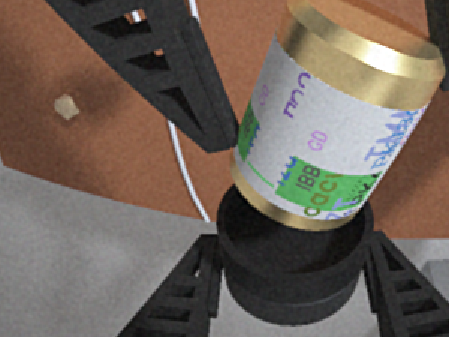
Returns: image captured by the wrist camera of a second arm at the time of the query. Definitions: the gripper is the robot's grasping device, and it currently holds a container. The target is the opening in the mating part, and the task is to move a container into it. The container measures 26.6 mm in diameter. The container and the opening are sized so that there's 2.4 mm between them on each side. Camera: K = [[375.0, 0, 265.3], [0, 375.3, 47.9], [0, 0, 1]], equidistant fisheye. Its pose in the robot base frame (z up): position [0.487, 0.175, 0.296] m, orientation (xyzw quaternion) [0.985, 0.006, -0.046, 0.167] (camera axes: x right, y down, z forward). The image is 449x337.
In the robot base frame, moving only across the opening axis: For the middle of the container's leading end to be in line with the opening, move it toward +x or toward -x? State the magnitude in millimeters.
1 mm +x

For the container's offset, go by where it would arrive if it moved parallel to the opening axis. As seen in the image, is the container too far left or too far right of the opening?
Too far left

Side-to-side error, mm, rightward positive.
-1 mm

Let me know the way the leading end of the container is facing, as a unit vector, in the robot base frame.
[-0.33, -0.94, -0.06]

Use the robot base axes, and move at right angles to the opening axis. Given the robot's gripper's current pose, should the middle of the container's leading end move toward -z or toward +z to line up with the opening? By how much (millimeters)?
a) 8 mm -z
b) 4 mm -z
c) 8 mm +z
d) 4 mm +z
b

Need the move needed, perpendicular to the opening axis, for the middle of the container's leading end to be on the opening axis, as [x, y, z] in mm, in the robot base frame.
[0.7, 0.3, -3.6]

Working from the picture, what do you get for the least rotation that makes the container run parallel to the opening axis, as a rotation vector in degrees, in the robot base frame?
[1, -2, 19]

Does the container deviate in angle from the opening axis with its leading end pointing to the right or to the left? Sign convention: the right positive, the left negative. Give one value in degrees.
-19.2

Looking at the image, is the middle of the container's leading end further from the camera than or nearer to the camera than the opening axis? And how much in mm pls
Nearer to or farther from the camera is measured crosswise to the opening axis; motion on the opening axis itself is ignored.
4 mm nearer

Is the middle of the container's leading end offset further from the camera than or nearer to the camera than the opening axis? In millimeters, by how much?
4 mm nearer

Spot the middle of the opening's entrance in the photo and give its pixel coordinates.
(295, 214)

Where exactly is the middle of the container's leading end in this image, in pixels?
(293, 181)

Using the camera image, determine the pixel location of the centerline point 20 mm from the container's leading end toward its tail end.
(337, 98)

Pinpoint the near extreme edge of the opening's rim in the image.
(291, 273)

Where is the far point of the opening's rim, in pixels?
(297, 168)

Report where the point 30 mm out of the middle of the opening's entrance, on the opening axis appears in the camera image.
(301, 103)

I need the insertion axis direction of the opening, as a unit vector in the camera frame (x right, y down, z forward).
[0.01, 0.91, 0.41]

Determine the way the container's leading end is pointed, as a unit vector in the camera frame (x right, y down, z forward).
[-0.32, 0.86, 0.40]

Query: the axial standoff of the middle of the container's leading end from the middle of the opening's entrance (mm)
14

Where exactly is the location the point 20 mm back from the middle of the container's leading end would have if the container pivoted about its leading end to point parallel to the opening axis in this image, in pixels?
(297, 92)

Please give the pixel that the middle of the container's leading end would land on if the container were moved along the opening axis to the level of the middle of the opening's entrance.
(291, 226)
